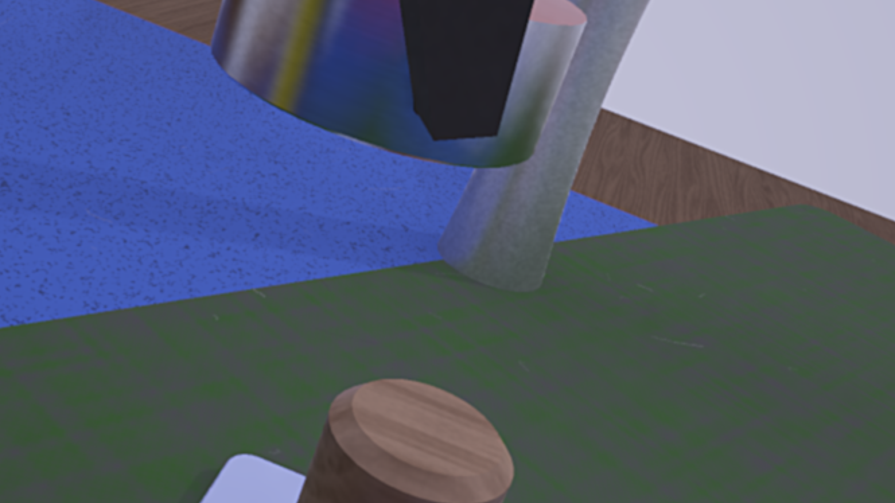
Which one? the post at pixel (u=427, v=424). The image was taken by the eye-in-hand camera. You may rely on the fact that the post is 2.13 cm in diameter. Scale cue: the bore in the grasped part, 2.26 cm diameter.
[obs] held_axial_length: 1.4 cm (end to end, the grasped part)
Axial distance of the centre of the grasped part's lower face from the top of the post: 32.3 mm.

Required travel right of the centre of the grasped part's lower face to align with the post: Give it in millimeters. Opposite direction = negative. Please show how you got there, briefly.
Leading end at [374, 94], post at [427, 424]
Gap along the axis ≈ 32.3 mm
Pushed straight on, it lands at [285, 364]
Its miss has a component of 154.6 px left
Scale that way ≈ 9.14 px/mm
Offset = 154.6 / 9.14 = 16.9 mm
So: 16.9

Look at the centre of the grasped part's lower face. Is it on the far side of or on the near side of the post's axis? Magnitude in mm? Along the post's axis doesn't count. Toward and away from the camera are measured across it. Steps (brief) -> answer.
Leading end at [374, 94], post at [427, 424]
Gap along the axis ≈ 32.3 mm
Pushed straight on, it lands at [285, 364]
Its miss has a component of 7.4 px to the far side
Scale that way ≈ 4.63 px/mm
Offset = 7.4 / 4.63 = 1.6 mm
So: Far side, 1.6 mm
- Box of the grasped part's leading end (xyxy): [209, 31, 533, 169]
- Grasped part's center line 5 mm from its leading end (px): [390, 48]
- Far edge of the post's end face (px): [436, 387]
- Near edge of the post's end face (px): [418, 467]
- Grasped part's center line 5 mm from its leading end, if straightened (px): [390, 48]
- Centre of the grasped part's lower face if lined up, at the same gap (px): [534, 157]
